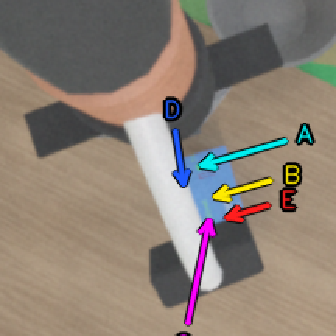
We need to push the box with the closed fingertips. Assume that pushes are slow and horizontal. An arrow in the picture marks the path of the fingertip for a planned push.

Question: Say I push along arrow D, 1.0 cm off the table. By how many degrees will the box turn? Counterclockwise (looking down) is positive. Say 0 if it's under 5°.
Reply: 19
